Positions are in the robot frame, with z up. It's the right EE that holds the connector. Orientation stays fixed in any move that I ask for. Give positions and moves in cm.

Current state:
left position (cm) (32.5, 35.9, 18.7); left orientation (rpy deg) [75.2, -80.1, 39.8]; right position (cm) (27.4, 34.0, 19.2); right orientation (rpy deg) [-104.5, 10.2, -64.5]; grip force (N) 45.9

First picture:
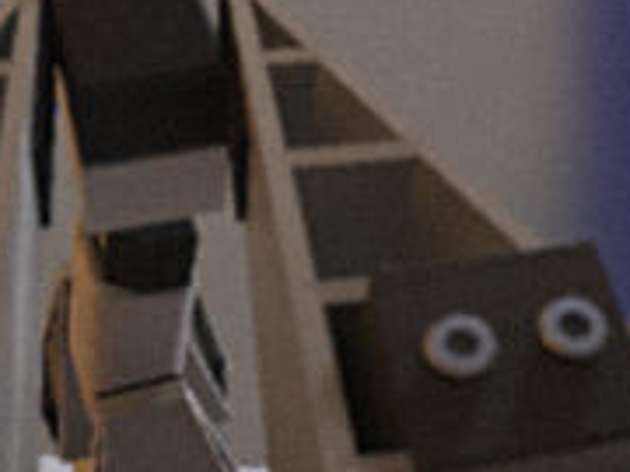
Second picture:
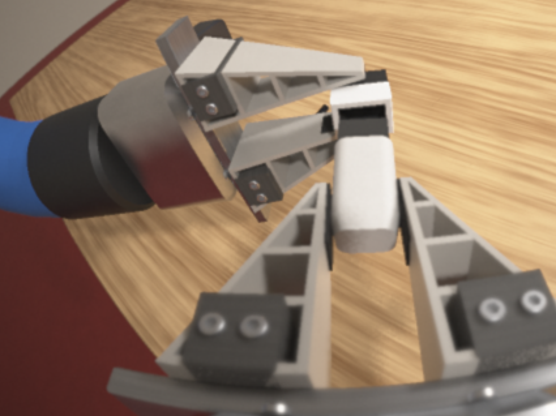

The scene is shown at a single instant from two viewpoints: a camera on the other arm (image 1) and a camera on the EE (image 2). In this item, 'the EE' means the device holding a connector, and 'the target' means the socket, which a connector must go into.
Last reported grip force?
45.9 N
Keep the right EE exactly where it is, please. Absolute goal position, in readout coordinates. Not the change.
(27.4, 34.0, 19.2)
